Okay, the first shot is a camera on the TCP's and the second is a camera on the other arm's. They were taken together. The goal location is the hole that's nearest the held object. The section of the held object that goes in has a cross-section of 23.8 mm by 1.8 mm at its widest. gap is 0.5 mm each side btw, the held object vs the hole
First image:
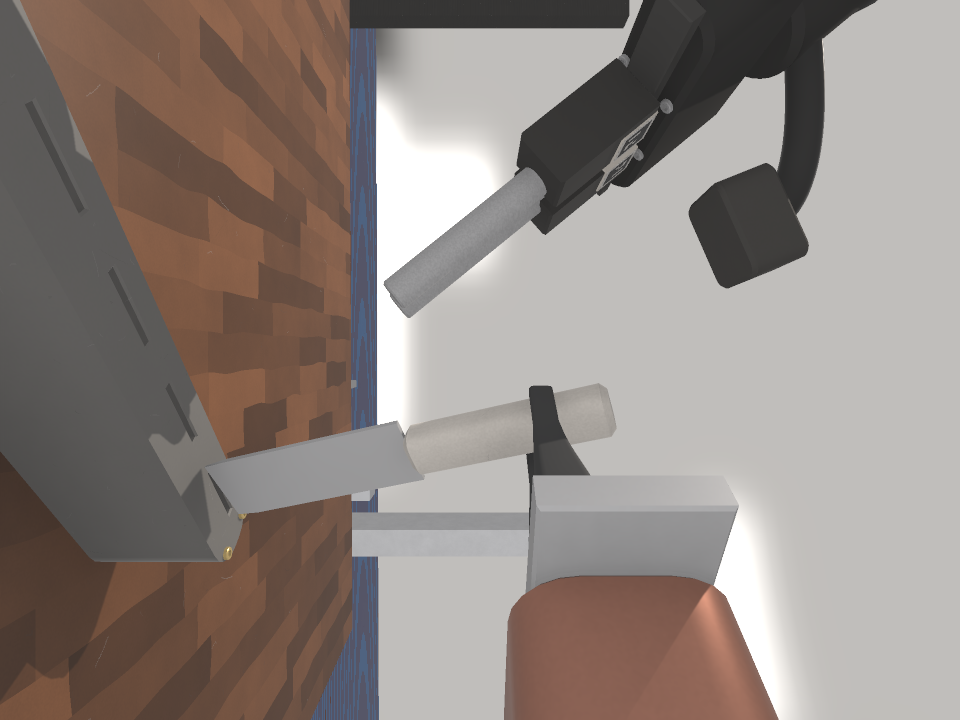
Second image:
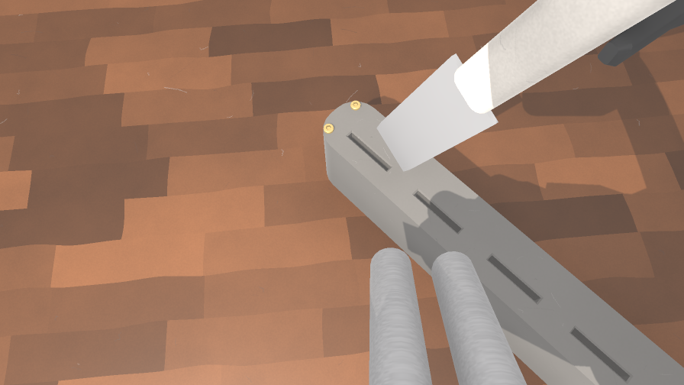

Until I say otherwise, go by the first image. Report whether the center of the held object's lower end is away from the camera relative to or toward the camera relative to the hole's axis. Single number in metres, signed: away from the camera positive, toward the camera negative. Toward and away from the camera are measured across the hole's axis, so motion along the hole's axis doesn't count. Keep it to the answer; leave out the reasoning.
-0.010
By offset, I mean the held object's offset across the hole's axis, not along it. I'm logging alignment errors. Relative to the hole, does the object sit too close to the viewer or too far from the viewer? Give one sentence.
It sits too close to the viewer.
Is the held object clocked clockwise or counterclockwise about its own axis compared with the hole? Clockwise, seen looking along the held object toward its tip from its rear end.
clockwise
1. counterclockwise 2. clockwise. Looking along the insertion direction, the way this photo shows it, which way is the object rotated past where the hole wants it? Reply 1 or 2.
2
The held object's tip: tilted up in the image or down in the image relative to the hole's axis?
down
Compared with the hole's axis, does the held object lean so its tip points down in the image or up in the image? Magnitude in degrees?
down, 10 degrees
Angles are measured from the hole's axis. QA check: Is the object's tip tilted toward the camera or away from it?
The tip is tilted 16° away from the camera.
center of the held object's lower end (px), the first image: [222, 490]
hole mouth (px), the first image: [220, 491]
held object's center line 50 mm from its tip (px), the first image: [350, 463]
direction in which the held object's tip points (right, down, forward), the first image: [-0.94, 0.23, 0.23]
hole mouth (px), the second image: [369, 150]
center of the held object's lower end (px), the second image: [390, 149]
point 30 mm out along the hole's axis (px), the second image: [372, 115]
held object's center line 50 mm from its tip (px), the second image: [441, 113]
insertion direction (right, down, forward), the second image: [0.01, 0.37, 0.93]
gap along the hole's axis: 0.005 m
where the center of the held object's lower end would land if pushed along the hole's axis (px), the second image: [389, 154]
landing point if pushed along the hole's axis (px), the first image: [208, 490]
